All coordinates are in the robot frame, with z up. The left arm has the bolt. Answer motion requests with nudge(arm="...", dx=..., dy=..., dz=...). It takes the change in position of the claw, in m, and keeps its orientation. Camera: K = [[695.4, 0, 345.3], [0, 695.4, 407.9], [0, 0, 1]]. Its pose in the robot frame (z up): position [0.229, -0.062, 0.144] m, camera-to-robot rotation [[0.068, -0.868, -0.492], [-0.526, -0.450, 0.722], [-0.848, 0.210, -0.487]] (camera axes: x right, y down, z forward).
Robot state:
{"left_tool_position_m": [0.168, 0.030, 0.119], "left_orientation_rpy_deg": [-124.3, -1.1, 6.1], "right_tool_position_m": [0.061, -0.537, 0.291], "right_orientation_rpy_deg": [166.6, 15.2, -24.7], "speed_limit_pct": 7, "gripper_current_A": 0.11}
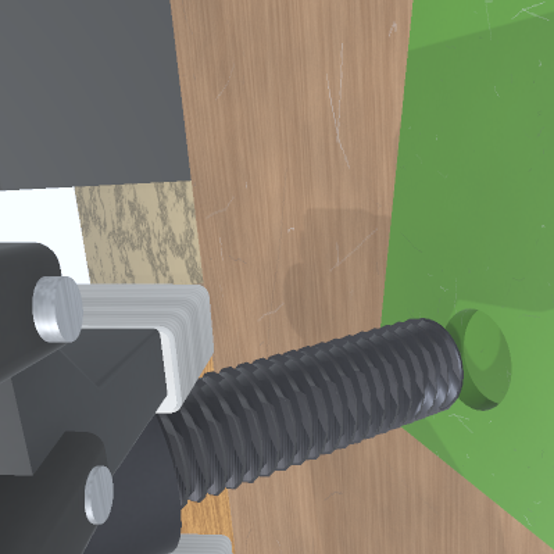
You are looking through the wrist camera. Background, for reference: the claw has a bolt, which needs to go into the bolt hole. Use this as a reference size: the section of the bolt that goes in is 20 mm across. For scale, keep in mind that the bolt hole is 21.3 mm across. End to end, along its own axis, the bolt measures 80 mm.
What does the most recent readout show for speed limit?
7%
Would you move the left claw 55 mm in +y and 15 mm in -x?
nudge(arm="left", dx=-0.015, dy=0.055, dz=0.000)
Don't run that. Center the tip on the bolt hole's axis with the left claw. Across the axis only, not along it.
nudge(arm="left", dx=0.001, dy=-0.003, dz=0.000)
